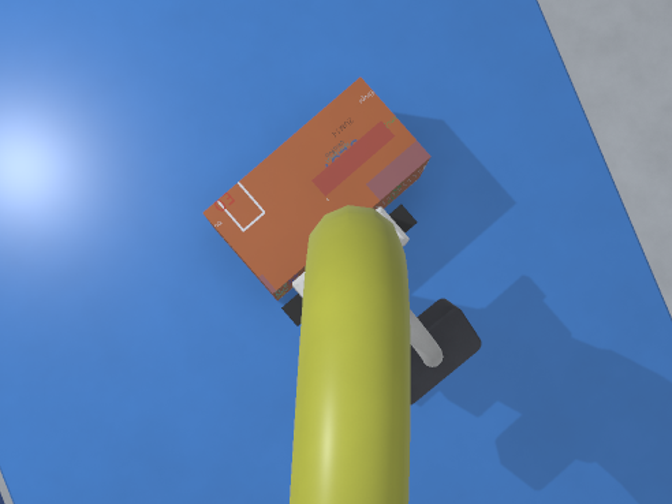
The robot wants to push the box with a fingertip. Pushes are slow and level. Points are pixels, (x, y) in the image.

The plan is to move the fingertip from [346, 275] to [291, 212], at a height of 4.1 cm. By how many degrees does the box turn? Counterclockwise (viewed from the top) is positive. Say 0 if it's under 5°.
-16
